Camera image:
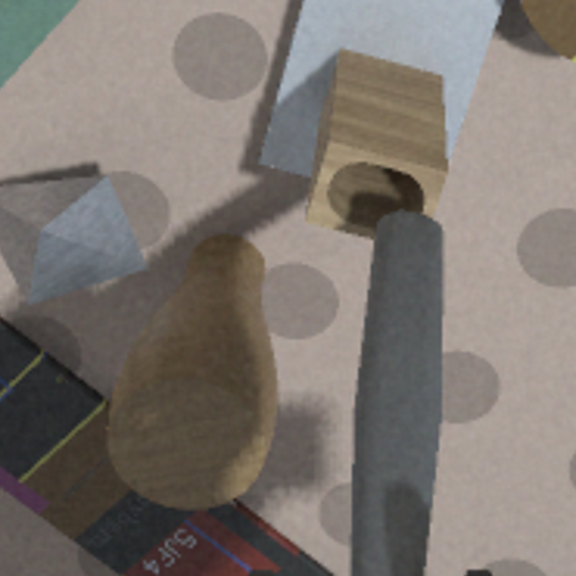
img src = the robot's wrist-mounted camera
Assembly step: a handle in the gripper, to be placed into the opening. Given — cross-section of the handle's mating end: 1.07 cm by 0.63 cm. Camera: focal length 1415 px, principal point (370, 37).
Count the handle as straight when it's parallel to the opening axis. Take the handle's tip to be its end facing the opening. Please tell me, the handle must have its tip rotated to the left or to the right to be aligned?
To the left.
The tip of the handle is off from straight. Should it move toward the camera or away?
toward
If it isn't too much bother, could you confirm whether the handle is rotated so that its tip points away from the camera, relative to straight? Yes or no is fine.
Yes
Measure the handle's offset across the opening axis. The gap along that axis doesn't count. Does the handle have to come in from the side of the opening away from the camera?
Yes
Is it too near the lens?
No
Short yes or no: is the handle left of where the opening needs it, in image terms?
No
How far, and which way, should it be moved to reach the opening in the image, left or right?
5.5 mm left
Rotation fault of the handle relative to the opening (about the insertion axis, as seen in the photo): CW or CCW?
CCW
